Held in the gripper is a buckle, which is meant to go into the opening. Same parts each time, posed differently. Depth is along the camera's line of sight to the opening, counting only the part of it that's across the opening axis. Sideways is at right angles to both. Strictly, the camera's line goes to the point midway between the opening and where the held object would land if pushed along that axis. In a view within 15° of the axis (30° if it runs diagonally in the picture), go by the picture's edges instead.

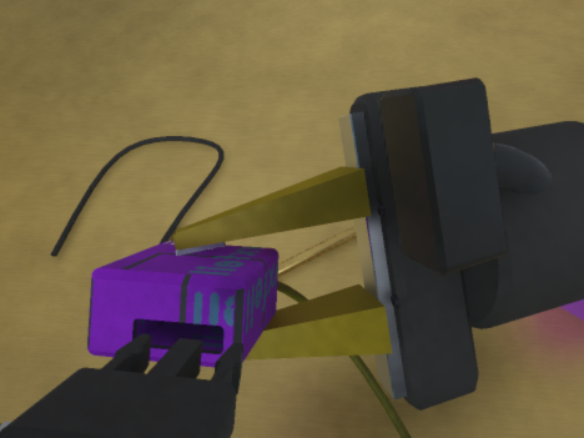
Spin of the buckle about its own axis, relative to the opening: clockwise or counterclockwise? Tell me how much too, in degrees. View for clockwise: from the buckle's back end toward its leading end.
2 deg clockwise
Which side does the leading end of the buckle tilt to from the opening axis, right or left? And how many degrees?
4 deg left
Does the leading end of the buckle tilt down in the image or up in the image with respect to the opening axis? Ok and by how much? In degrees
0 deg

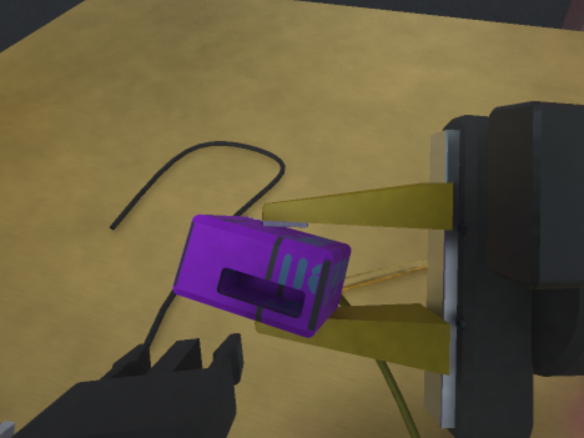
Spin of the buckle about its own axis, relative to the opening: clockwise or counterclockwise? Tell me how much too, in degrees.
21 deg counterclockwise
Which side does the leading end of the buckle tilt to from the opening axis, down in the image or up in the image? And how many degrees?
11 deg up
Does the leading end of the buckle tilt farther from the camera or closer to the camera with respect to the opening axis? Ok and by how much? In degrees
4 deg farther

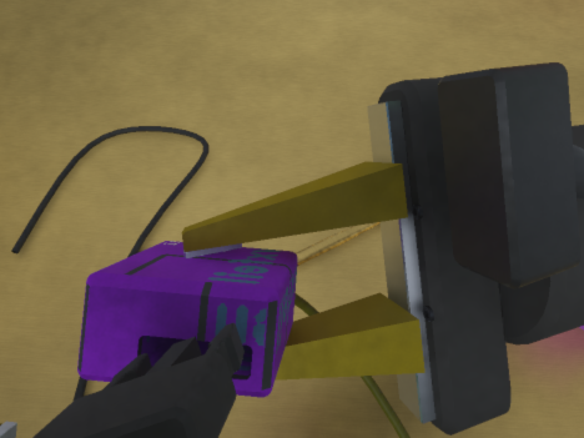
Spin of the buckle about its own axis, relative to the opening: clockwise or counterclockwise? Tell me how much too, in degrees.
24 deg counterclockwise
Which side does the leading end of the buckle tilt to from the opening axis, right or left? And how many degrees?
0 deg
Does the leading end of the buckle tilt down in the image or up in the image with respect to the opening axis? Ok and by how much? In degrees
0 deg

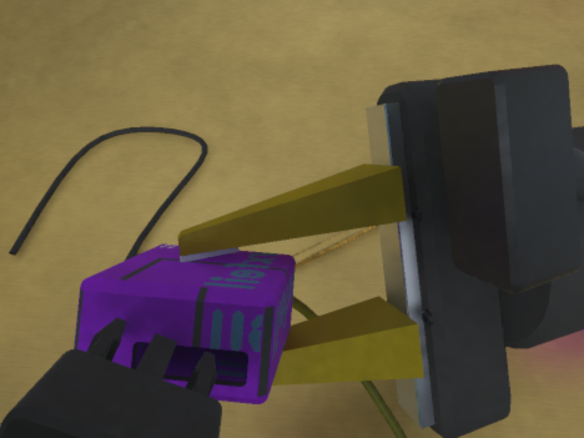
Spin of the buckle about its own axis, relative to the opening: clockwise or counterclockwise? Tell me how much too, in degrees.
20 deg clockwise
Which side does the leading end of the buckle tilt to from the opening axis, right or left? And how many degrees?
10 deg left

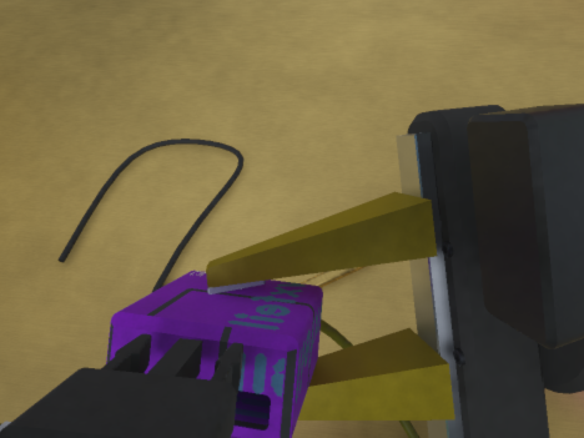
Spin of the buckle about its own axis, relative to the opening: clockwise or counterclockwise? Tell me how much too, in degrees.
0 deg
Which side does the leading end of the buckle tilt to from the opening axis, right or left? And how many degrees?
4 deg left

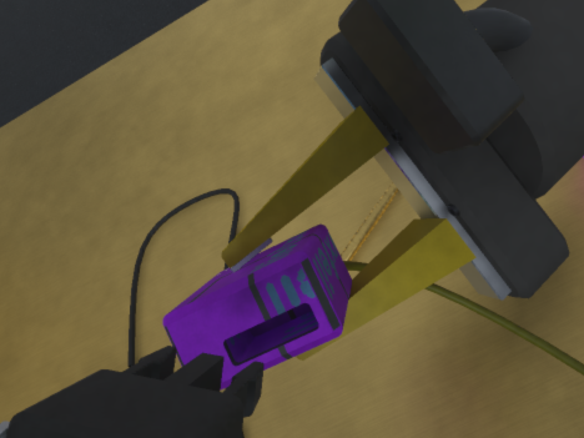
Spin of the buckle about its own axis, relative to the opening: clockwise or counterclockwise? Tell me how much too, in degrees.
31 deg clockwise
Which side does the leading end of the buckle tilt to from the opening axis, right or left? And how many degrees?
4 deg right
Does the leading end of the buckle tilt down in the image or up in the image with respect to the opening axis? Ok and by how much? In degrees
8 deg down

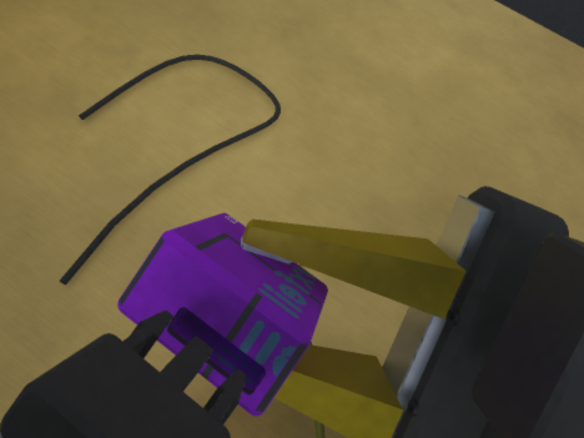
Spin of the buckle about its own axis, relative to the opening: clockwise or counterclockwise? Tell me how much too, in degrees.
2 deg clockwise
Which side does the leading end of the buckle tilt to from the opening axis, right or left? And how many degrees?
1 deg left
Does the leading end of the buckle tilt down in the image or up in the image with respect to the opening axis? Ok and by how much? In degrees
0 deg
